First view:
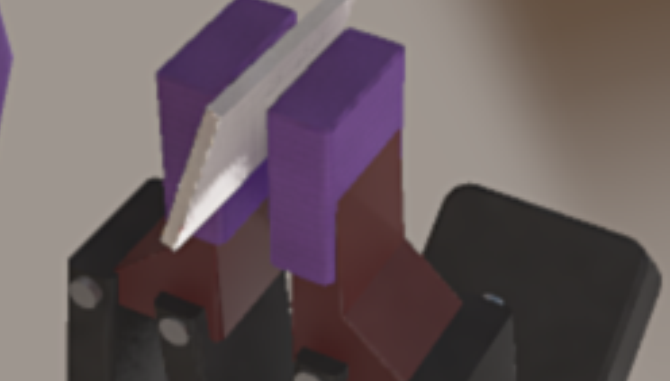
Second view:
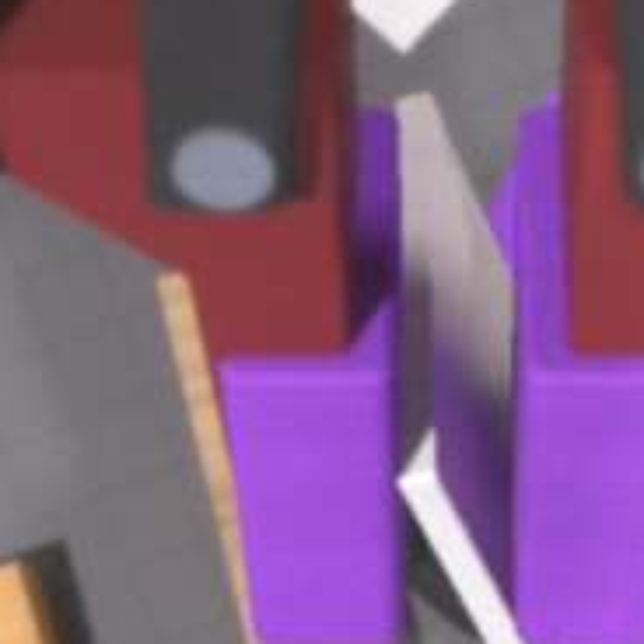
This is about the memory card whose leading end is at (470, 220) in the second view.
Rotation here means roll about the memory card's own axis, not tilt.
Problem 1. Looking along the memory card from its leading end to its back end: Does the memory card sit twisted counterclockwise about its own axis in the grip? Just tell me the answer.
No
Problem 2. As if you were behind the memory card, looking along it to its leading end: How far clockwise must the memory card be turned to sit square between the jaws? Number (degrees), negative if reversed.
18
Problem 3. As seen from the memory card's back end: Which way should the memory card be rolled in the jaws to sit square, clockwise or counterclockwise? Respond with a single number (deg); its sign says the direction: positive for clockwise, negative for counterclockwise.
18
